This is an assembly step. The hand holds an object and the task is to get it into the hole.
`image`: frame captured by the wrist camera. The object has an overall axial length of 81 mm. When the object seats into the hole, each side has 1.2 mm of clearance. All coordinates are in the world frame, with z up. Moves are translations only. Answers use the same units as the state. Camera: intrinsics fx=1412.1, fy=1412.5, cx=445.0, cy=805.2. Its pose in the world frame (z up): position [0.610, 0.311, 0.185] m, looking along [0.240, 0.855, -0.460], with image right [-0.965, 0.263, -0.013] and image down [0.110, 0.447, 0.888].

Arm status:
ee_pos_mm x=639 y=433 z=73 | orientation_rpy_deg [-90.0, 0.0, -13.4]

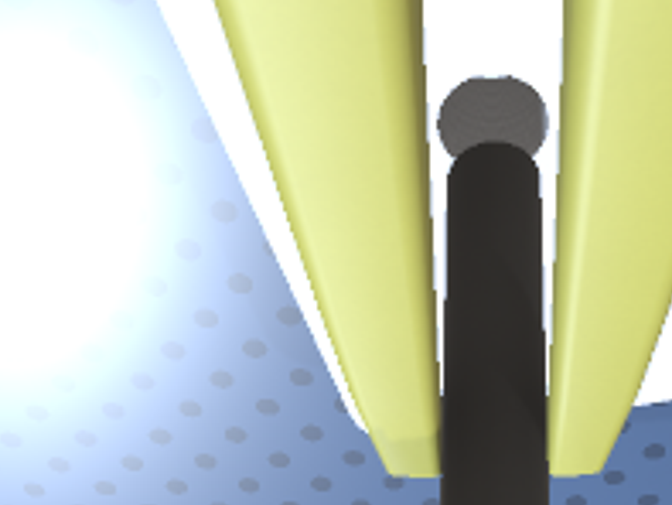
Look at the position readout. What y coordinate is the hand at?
433

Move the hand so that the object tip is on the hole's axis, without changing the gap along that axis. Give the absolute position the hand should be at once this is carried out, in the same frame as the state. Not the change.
x=639 y=431 z=73

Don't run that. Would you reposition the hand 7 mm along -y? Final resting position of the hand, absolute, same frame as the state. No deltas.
x=639 y=426 z=73
